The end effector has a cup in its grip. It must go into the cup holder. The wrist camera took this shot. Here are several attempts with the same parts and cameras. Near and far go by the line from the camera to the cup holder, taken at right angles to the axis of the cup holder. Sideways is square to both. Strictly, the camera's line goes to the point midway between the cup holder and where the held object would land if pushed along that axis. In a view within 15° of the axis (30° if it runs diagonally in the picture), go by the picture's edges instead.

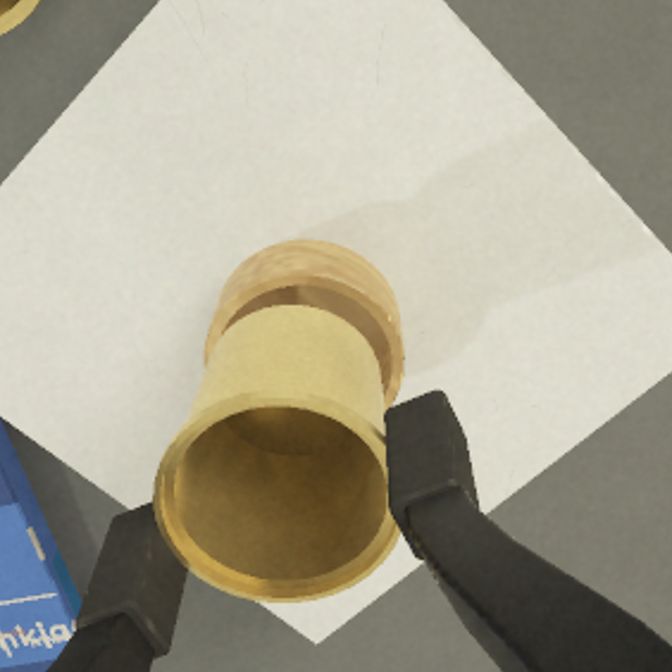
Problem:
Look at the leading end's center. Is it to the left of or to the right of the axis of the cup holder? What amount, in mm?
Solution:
Left, 1.5 mm
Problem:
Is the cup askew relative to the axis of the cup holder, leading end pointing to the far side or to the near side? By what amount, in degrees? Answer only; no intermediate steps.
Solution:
0.0 degrees

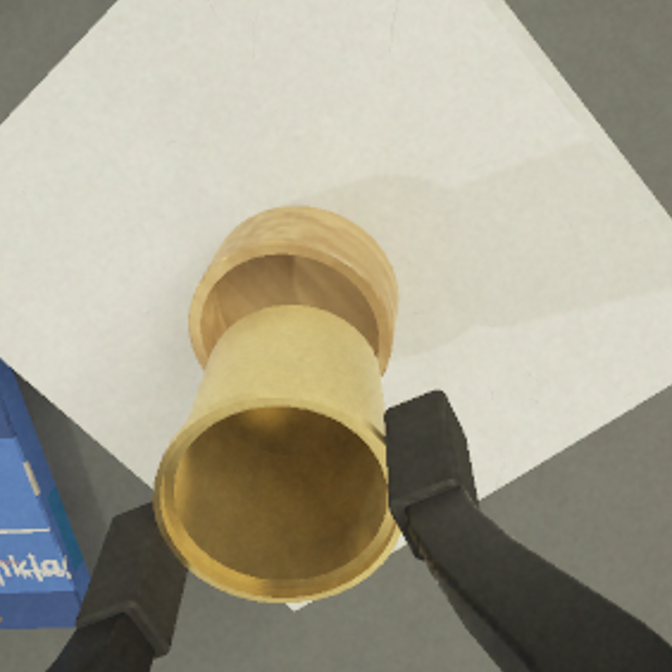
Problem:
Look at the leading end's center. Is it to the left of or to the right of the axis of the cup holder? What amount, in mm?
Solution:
Right, 3.3 mm
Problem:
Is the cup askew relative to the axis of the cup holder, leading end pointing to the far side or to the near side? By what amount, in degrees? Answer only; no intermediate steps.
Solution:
Far side, 4.6 degrees

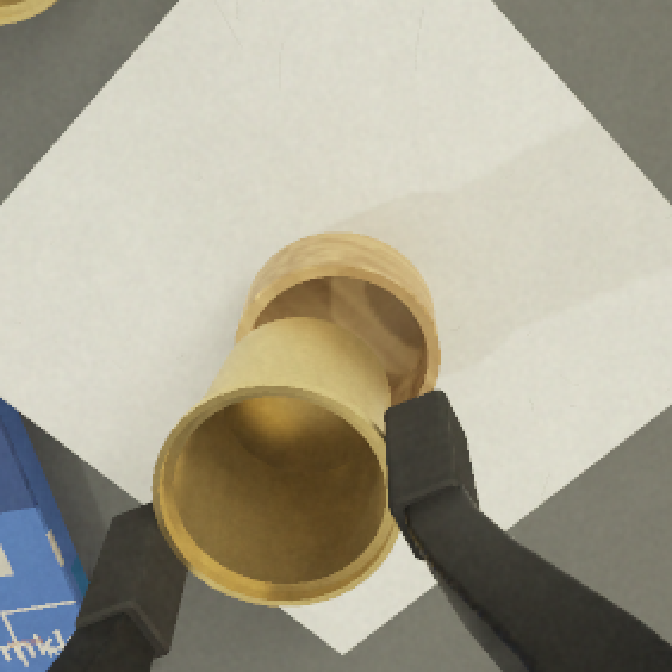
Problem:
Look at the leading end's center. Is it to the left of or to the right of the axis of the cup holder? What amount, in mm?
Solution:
Left, 5.1 mm
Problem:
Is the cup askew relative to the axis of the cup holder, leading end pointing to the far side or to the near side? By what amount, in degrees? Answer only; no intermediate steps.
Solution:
Far side, 4.3 degrees

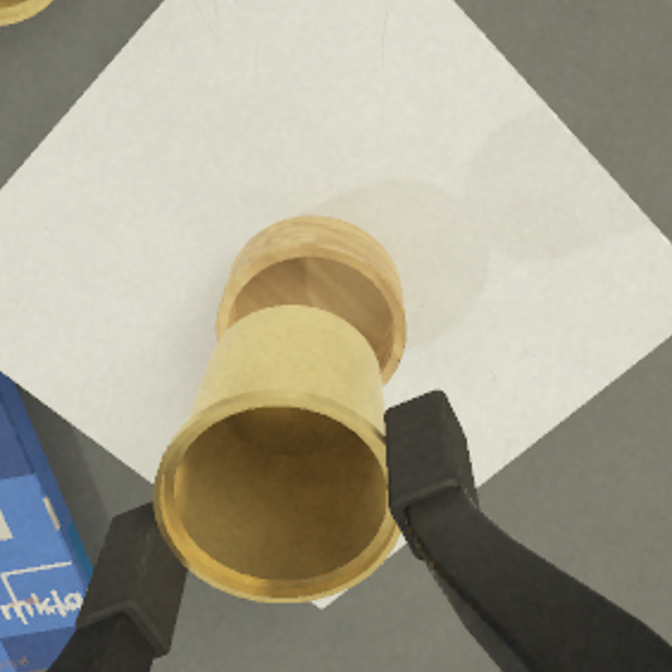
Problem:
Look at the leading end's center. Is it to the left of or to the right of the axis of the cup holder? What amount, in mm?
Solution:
Left, 2.2 mm
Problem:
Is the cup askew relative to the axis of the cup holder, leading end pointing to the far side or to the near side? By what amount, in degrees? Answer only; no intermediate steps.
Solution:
0.0 degrees

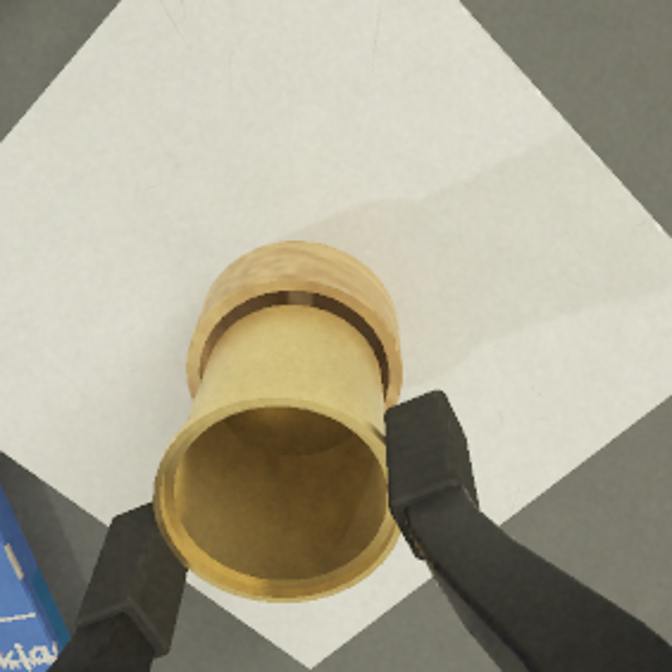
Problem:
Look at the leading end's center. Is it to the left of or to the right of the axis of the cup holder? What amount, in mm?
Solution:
0.0 mm
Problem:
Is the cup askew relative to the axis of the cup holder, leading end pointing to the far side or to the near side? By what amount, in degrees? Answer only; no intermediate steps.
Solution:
0.0 degrees

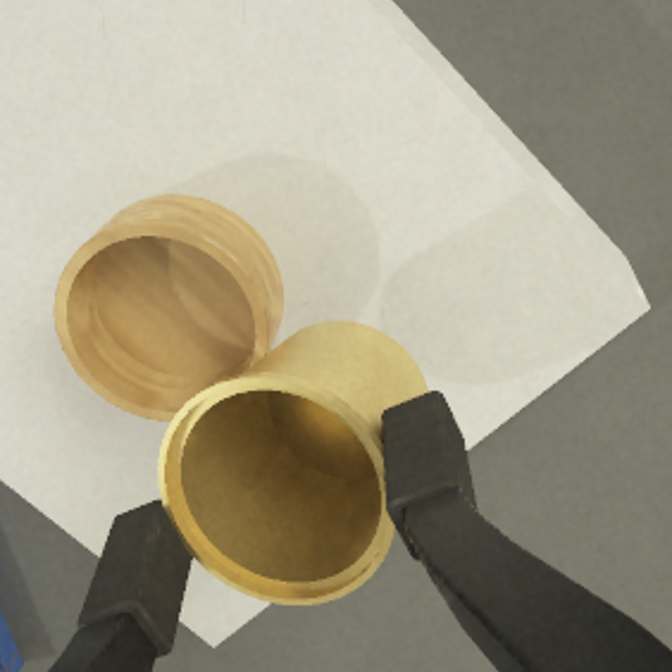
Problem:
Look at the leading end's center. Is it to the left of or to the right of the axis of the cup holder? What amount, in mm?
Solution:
Right, 33.4 mm
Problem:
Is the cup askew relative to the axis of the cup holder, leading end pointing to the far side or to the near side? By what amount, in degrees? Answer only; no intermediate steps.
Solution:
Far side, 0.4 degrees

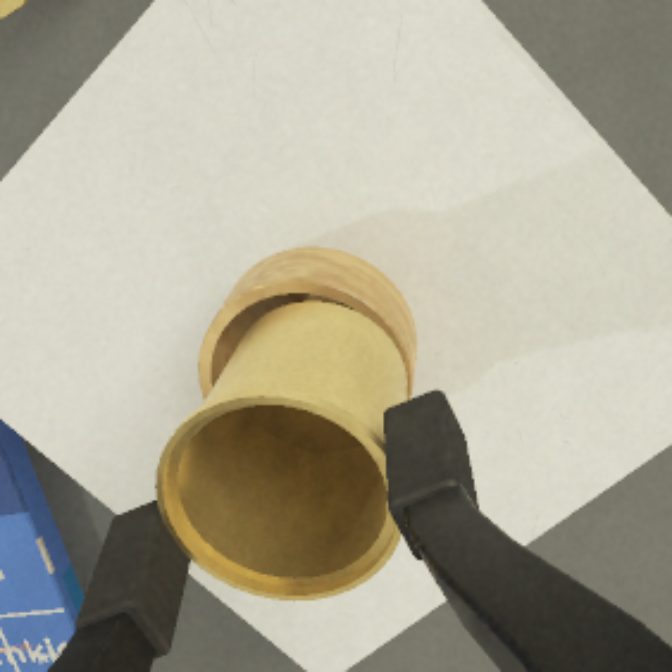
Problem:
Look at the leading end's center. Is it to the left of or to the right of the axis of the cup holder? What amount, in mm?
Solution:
Right, 2.5 mm
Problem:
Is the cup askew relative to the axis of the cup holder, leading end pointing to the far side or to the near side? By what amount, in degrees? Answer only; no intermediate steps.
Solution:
Near side, 3.3 degrees

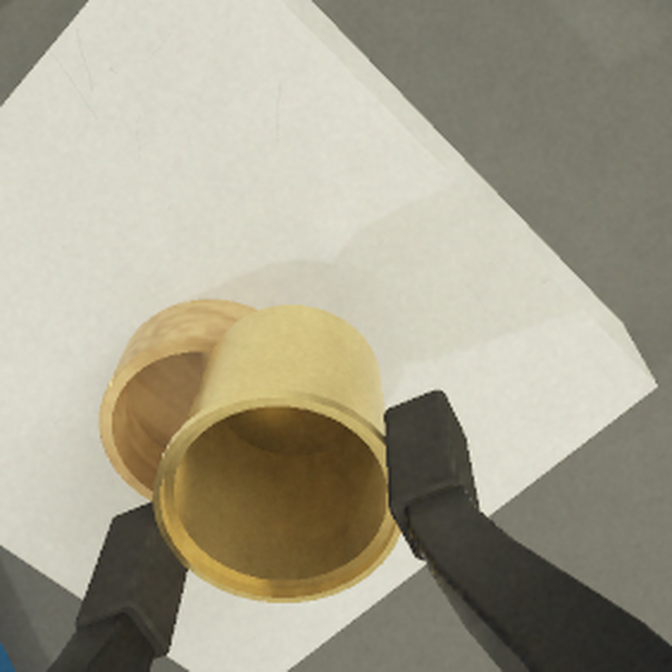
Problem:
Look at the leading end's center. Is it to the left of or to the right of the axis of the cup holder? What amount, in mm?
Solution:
Right, 13.3 mm
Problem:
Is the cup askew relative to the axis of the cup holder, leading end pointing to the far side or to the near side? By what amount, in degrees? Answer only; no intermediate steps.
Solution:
0.0 degrees
